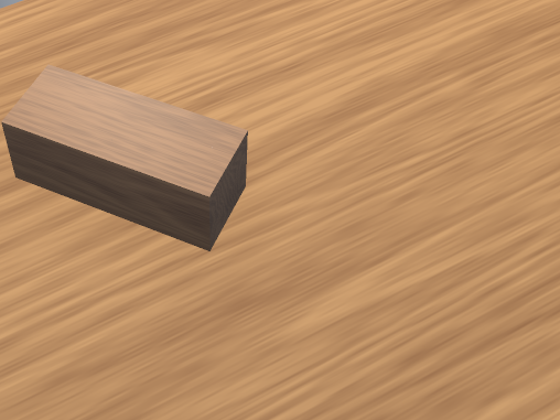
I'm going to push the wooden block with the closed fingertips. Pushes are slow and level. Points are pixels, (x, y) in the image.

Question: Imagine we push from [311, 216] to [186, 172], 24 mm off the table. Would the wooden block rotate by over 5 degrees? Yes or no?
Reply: No
